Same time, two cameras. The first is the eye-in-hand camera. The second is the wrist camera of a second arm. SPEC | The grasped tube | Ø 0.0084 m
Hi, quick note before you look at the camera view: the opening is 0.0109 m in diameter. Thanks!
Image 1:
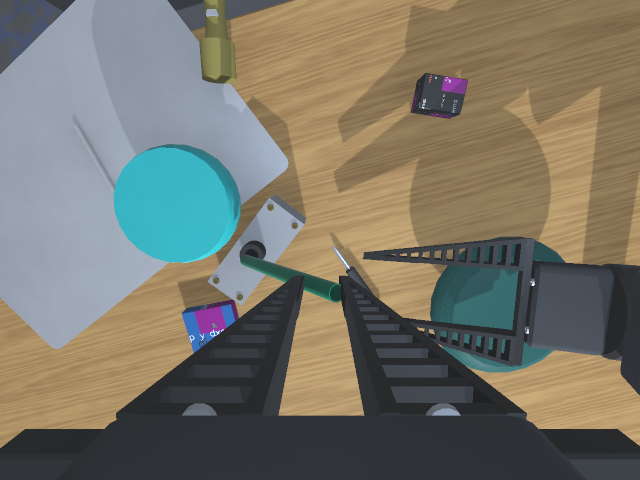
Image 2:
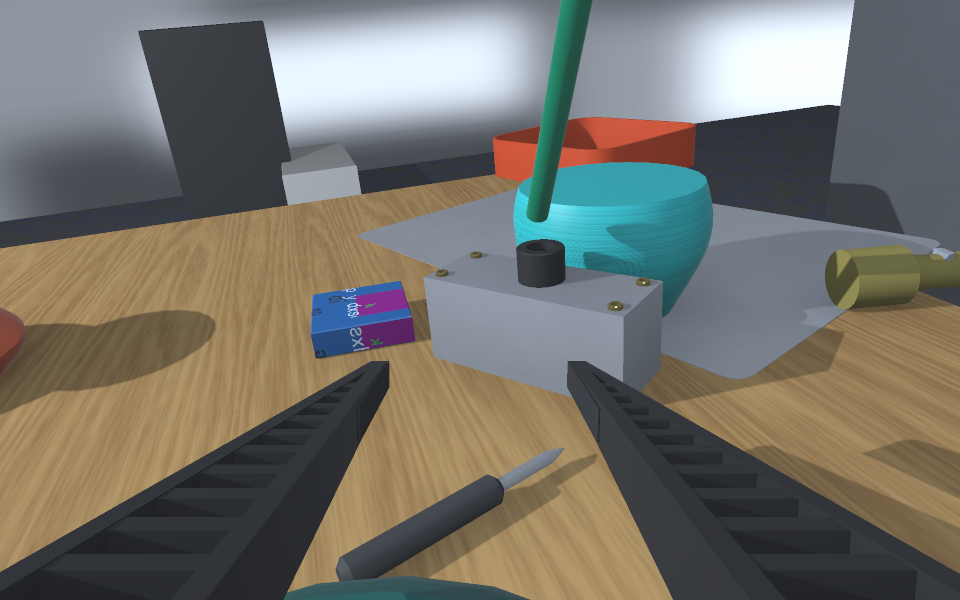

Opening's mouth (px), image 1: (251, 255)
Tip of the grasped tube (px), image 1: (245, 260)
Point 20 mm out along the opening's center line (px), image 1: (245, 262)
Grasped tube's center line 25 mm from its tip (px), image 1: (257, 264)
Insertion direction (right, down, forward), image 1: [0.00, -0.22, 0.98]
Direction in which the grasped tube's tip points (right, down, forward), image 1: [-0.52, -0.08, 0.85]
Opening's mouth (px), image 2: (540, 246)
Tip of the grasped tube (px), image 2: (537, 214)
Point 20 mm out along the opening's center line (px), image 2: (537, 195)
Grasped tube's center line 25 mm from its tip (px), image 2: (546, 164)
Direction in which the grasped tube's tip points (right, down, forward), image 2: [-0.05, 0.58, 0.81]
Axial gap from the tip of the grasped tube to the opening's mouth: 12 mm
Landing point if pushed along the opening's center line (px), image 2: (538, 245)
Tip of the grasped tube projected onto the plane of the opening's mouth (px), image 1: (249, 256)
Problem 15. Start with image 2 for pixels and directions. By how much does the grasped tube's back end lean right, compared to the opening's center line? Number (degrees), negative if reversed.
9
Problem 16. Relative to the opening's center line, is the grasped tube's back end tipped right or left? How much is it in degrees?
9° right
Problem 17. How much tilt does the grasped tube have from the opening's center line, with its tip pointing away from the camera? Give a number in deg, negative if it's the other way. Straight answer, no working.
31
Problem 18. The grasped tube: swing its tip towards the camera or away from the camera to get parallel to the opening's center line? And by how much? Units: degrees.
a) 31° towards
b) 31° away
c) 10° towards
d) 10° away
a
